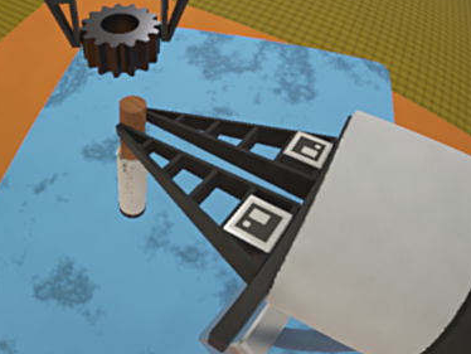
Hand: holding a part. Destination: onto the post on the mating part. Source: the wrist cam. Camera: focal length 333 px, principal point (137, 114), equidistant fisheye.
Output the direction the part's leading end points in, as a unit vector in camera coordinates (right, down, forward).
[0.02, 0.66, 0.75]
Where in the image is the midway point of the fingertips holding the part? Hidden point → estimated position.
(121, 40)
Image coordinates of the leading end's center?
(121, 52)
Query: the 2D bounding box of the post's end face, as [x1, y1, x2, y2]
[118, 95, 146, 112]
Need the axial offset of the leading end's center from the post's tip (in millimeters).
27.7
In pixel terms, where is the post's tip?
(132, 103)
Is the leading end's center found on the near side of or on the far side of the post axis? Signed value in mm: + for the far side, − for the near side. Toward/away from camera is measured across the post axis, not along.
-0.2
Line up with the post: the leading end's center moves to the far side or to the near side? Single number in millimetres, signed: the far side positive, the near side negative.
0.2
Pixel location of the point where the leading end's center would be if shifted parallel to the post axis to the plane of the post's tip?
(122, 104)
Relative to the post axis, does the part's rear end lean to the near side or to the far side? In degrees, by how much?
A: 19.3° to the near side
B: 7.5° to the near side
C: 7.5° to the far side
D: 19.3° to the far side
B
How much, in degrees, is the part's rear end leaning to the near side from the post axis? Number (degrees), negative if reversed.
7.5
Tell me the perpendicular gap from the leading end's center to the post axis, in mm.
4.6
